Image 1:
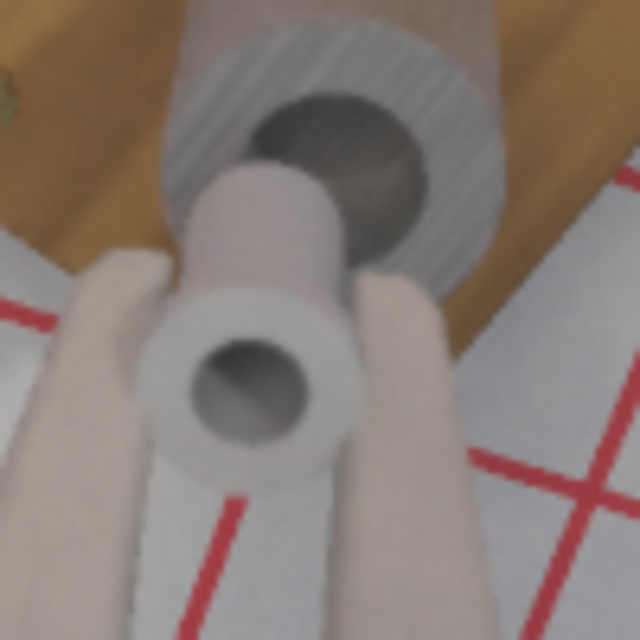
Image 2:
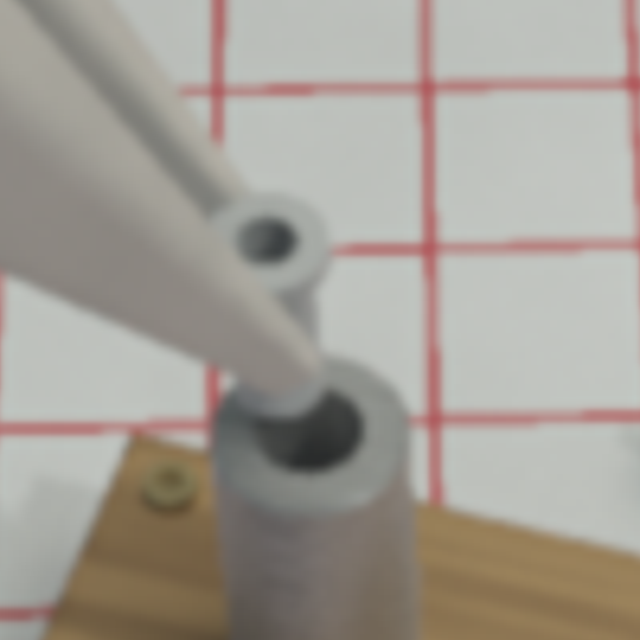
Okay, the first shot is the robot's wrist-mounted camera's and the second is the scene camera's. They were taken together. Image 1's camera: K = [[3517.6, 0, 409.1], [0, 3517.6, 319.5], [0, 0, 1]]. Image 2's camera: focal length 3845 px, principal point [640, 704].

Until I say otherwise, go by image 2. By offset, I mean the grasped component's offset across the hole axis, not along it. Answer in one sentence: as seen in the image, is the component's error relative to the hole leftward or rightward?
Its error is leftward.
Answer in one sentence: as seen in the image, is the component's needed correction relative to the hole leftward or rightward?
Its needed correction is rightward.
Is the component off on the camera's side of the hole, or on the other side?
the other side
